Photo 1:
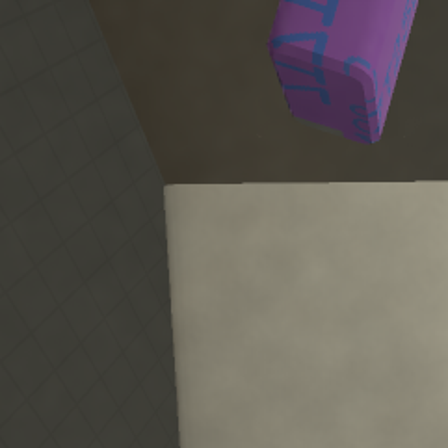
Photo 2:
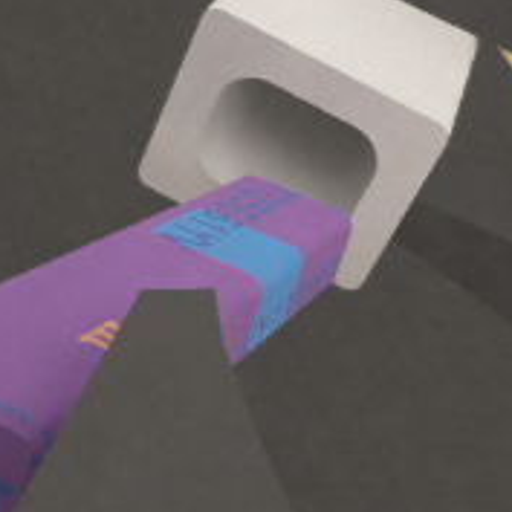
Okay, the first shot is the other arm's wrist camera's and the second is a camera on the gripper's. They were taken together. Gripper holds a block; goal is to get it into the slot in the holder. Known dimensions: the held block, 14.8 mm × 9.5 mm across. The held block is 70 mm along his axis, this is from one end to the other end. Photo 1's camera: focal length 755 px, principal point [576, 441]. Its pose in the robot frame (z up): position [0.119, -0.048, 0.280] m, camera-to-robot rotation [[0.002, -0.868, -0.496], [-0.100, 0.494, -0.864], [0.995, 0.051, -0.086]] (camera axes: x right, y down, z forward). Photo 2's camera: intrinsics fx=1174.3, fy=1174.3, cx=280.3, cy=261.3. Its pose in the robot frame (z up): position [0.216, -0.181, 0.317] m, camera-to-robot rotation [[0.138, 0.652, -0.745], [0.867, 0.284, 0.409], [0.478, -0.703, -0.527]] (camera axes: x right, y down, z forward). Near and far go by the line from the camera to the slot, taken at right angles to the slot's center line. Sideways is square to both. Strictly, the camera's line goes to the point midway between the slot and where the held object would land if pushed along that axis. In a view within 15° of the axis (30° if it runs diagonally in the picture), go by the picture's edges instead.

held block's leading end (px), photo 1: [326, 102]
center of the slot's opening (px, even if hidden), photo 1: [368, 219]
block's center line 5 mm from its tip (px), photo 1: [339, 56]
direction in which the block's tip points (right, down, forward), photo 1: [-0.23, 0.97, -0.11]
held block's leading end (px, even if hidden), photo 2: [287, 229]
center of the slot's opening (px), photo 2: [286, 156]
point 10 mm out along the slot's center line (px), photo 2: [265, 194]
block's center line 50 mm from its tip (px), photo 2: [81, 357]
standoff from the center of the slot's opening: 1.04 cm
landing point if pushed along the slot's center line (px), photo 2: [308, 188]
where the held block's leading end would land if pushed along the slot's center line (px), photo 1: [331, 212]
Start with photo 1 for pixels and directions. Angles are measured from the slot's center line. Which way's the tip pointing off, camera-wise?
Toward the camera.
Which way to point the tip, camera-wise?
Away from the camera.
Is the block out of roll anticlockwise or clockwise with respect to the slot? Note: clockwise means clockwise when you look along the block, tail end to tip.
anticlockwise
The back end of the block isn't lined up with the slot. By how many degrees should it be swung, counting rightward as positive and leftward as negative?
-17°
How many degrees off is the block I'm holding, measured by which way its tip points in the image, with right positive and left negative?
-17°
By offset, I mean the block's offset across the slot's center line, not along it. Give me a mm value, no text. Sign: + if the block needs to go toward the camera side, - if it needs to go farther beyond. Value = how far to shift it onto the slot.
-3.3
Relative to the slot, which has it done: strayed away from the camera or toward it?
toward
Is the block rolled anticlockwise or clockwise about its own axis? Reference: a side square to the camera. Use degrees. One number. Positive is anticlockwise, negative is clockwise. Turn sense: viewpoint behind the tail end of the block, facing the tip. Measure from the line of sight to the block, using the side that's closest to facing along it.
-14
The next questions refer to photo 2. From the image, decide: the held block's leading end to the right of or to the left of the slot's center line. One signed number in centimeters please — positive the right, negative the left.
0.42
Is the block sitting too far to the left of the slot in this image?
No
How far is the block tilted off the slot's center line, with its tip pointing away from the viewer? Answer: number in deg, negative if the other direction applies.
14
